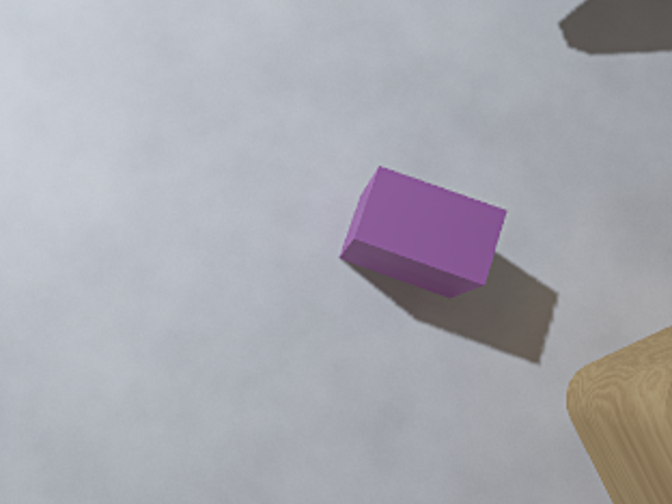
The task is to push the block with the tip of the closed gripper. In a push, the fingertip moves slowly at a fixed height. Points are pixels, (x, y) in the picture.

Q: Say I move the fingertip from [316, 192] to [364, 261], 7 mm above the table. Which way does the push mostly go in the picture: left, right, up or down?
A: down

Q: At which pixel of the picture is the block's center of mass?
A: [416, 236]

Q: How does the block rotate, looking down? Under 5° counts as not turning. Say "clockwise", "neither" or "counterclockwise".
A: counterclockwise
